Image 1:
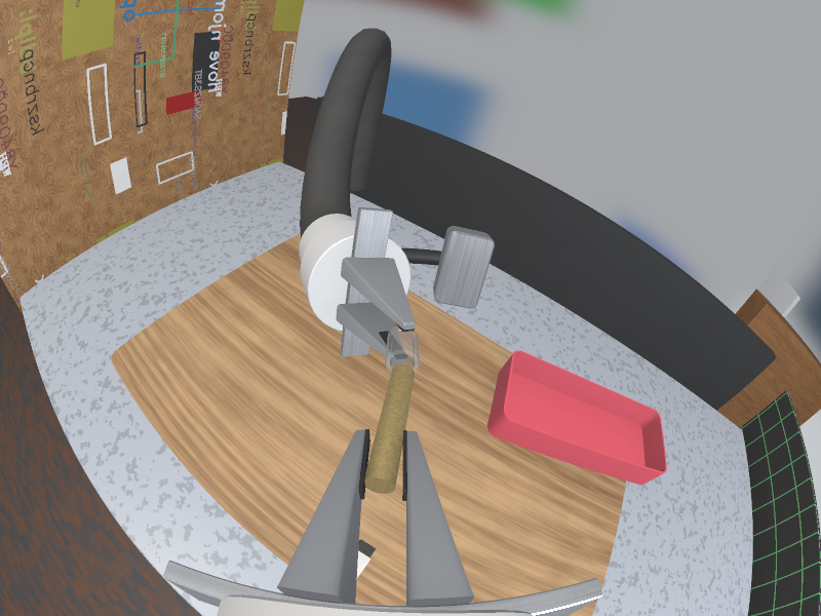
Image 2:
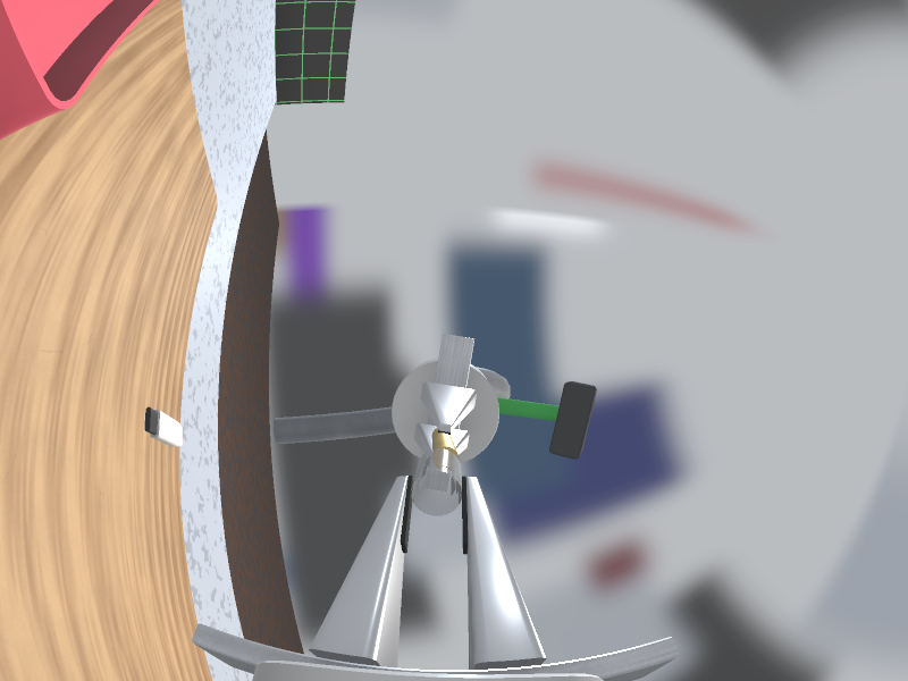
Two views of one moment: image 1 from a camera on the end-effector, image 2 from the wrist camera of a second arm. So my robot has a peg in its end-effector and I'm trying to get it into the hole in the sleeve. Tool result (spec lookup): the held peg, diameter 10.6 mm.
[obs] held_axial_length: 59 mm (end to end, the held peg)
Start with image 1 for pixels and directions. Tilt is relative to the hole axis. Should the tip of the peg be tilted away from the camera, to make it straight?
Yes
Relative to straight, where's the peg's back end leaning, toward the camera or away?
It's leaning away from the camera.
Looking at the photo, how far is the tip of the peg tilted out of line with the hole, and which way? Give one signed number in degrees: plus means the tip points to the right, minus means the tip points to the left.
7°
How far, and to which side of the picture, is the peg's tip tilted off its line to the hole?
7° to the right
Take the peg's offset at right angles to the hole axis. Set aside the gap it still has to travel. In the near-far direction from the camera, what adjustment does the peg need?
Move it farther from the camera.
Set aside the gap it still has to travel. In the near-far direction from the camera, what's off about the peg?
It's too near the camera.
